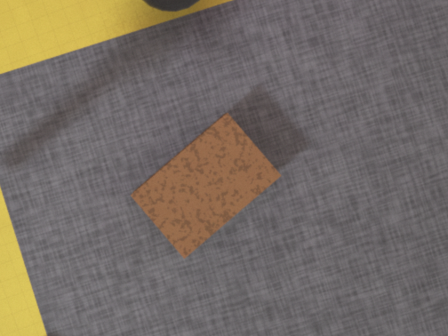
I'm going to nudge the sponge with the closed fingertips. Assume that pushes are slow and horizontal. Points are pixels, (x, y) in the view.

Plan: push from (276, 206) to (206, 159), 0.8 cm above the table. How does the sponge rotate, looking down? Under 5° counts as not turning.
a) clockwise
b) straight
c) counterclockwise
c
